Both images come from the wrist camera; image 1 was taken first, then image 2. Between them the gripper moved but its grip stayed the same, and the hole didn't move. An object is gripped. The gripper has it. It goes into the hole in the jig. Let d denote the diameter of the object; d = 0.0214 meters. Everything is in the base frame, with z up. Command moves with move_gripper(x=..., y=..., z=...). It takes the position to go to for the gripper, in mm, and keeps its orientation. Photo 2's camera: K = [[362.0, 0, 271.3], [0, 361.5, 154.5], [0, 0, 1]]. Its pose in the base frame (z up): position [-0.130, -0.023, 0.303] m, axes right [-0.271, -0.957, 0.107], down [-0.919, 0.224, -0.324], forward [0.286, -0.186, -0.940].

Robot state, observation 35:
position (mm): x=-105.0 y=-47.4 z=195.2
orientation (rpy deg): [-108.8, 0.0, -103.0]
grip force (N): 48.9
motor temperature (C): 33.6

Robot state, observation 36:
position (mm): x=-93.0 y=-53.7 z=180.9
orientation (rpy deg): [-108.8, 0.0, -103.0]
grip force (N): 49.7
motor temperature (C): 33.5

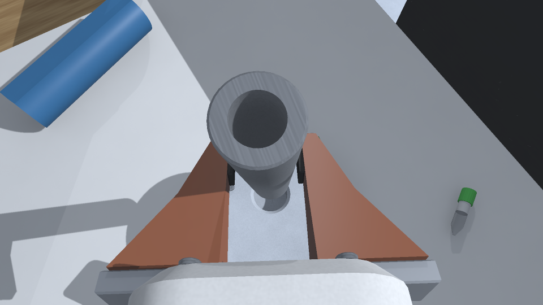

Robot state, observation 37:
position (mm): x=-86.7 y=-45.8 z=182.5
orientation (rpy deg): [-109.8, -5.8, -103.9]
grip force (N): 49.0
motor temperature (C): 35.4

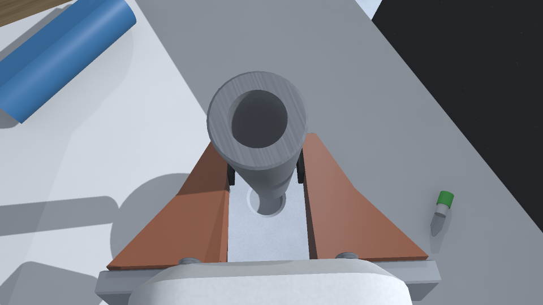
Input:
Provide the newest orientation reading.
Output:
[-109.8, -5.8, -103.9]

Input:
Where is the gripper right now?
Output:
x=-86.7 y=-45.8 z=182.5

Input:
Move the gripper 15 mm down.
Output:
move_gripper(x=-86.7, y=-45.8, z=167.5)
